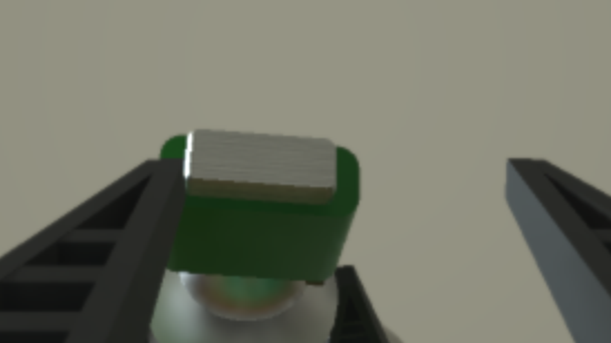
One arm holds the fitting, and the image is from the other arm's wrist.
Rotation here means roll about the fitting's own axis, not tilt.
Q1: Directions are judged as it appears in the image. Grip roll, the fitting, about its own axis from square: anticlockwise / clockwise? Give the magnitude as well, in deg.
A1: Clockwise, 11°

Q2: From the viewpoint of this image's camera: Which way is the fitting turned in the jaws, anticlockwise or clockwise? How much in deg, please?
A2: Clockwise, 11°
